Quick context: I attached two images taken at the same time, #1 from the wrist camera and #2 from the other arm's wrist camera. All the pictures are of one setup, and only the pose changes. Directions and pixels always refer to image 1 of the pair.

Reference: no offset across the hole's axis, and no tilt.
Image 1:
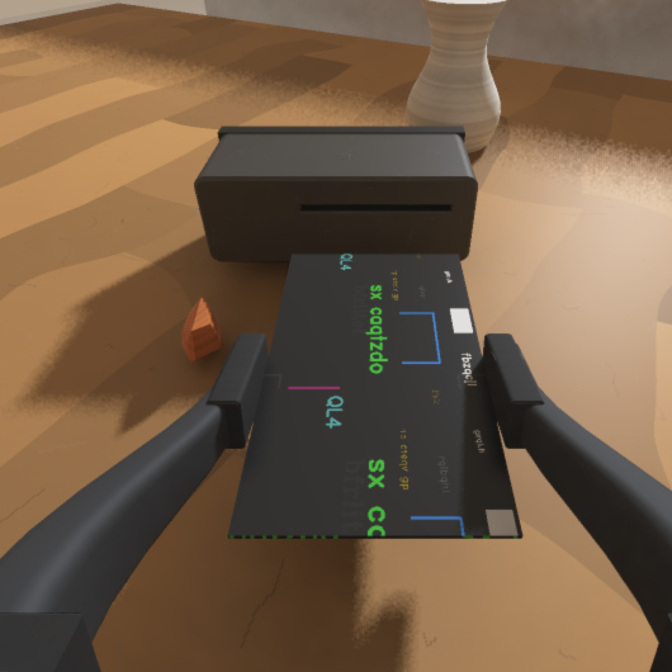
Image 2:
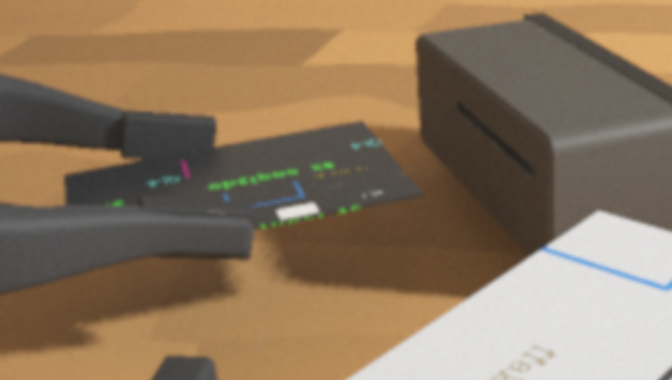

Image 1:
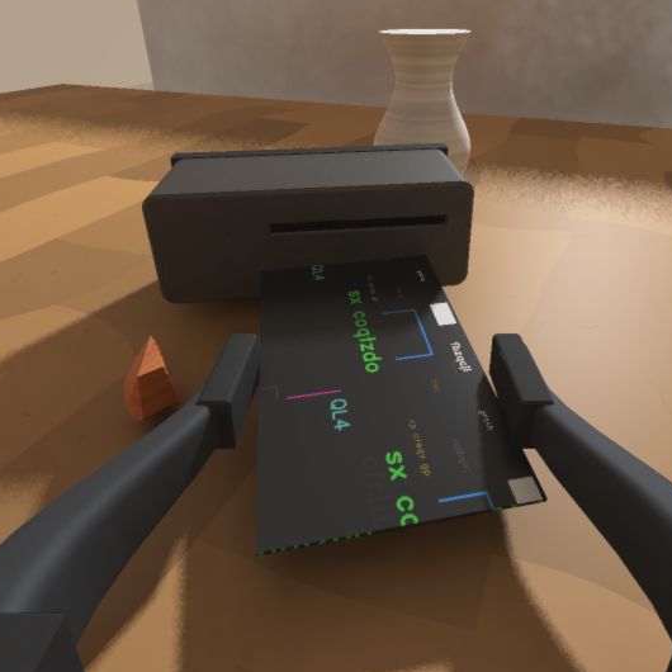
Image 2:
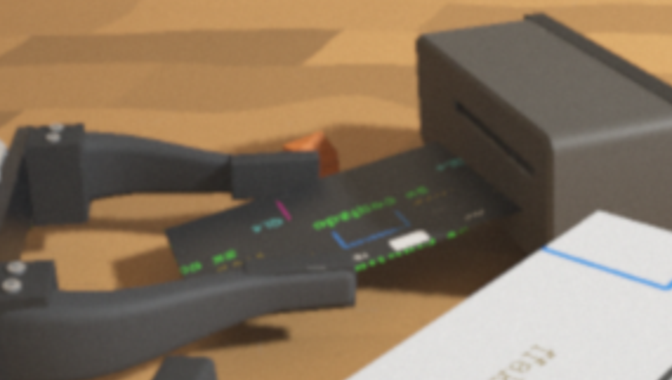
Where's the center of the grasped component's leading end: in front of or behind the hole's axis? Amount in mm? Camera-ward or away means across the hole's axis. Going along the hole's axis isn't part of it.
Behind, 11.7 mm
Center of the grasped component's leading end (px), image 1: [345, 263]
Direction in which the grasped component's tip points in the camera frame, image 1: [-0.18, -0.52, 0.84]

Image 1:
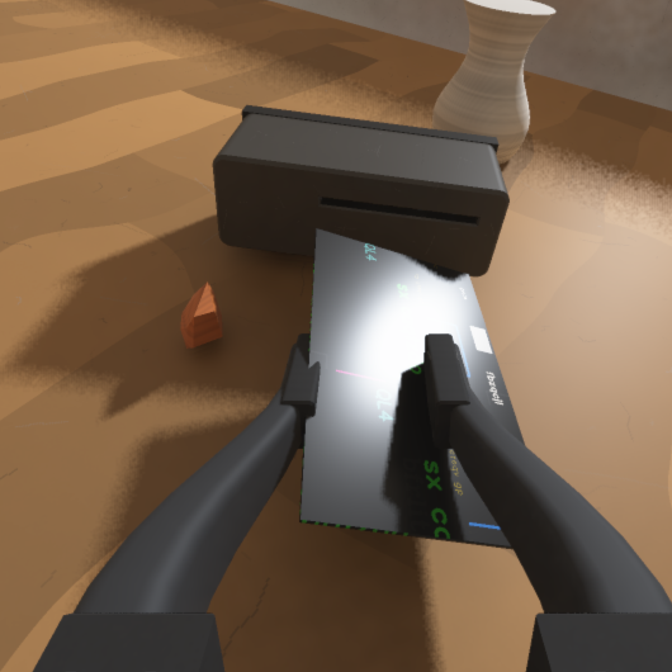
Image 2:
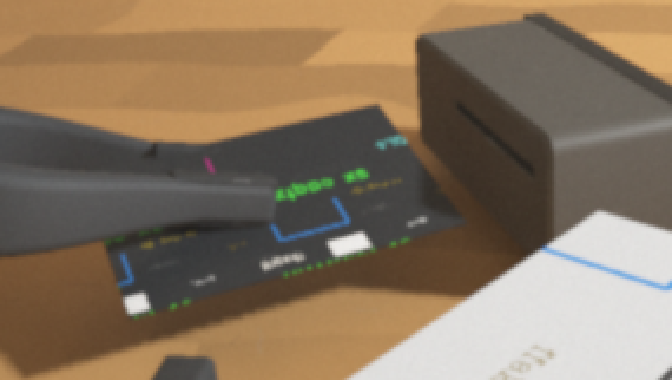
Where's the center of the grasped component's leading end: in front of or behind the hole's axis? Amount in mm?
Behind, 3.0 mm
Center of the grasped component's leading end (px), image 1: [395, 253]
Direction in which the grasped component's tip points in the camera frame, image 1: [-0.06, -0.60, 0.80]

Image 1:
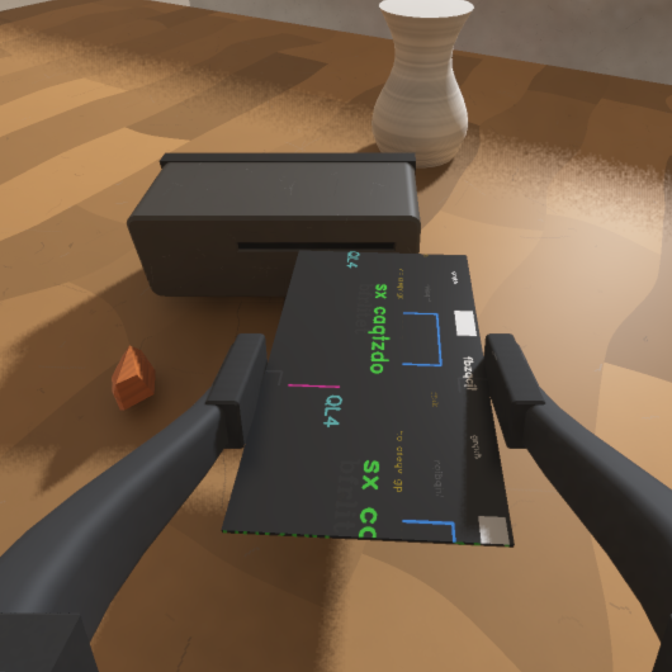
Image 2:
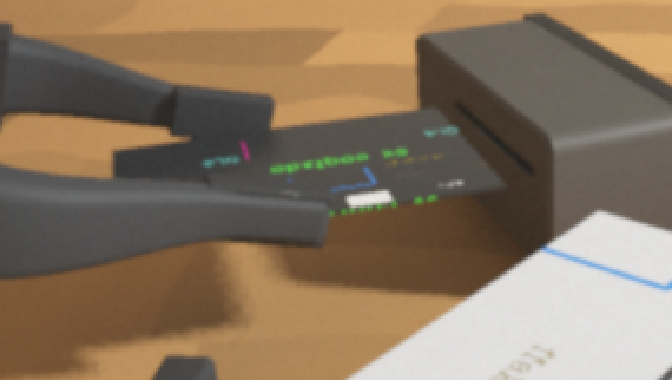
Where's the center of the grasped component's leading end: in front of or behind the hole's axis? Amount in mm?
In front, 11.5 mm
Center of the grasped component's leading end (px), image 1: [382, 253]
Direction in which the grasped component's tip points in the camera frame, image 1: [0.05, -0.59, 0.80]

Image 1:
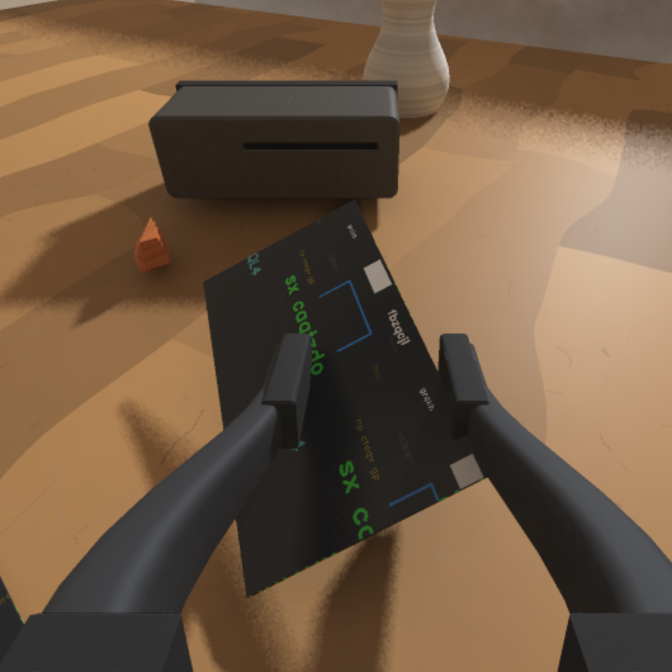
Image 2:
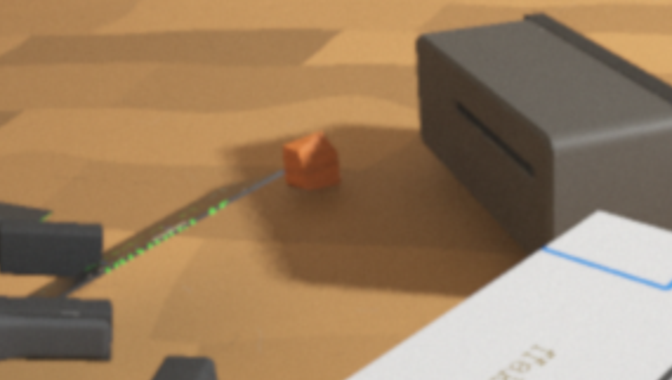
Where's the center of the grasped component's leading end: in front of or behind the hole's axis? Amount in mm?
Behind, 1.9 mm
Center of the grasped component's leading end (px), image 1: [278, 241]
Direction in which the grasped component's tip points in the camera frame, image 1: [-0.33, -0.68, 0.65]
